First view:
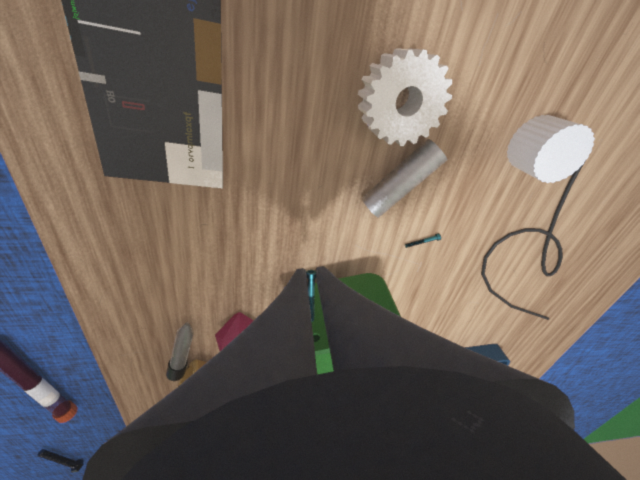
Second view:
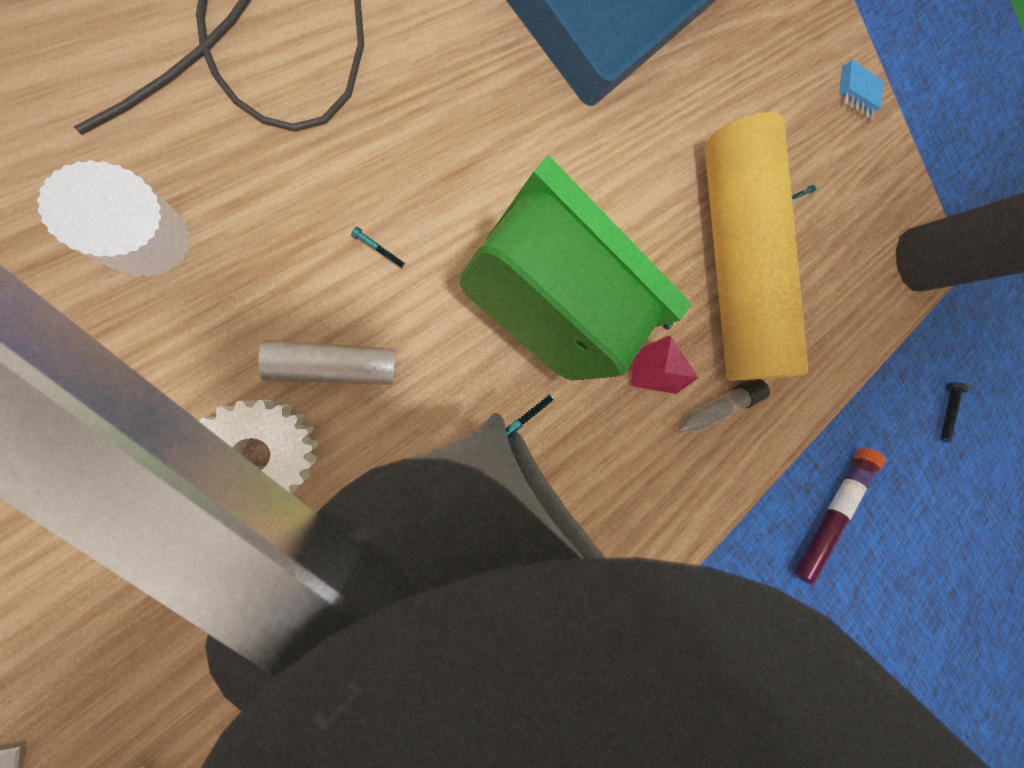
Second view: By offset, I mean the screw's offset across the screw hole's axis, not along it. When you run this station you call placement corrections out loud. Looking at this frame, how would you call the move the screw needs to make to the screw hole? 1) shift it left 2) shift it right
1
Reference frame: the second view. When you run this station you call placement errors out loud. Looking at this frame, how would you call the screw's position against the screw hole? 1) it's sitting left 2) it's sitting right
2
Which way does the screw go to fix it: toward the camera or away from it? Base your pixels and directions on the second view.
Away from the camera, 6.7 mm.
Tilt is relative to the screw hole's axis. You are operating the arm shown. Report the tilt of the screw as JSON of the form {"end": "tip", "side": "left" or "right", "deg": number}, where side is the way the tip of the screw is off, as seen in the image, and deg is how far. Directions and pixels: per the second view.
{"end": "tip", "side": "right", "deg": 16}
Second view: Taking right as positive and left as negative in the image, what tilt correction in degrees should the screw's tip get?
-16°
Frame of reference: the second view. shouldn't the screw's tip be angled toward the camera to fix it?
no
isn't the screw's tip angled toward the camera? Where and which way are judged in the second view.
yes
